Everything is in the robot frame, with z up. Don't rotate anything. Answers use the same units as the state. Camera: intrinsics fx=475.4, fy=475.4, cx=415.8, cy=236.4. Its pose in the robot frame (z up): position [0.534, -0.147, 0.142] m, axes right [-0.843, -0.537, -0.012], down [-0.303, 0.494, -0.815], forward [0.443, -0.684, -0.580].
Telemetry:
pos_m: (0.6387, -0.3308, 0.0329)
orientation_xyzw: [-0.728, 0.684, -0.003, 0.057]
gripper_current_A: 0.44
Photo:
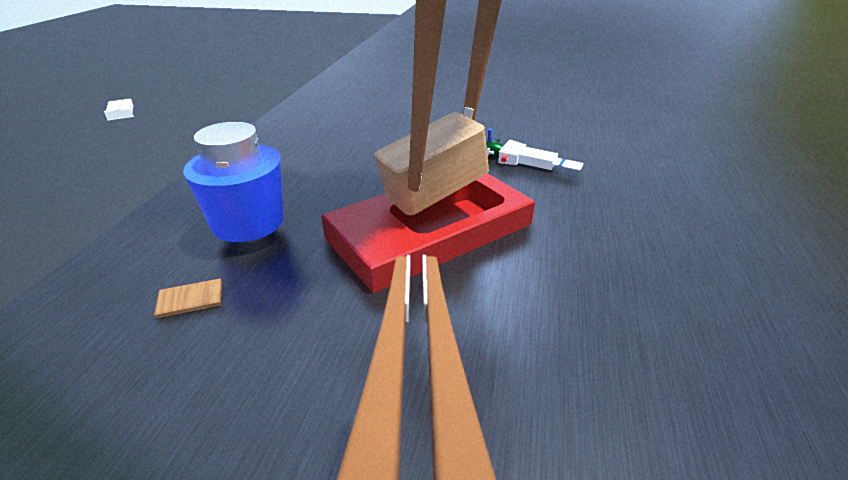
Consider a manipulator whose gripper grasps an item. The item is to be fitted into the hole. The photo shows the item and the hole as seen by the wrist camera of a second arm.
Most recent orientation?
[-0.728, 0.684, -0.003, 0.057]
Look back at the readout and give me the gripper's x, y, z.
(0.6387, -0.3308, 0.0329)
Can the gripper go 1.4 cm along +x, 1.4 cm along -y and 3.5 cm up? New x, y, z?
(0.6527, -0.3448, 0.0679)
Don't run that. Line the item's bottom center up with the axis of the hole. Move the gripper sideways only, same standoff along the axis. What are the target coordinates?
(0.6320, -0.3298, 0.0329)
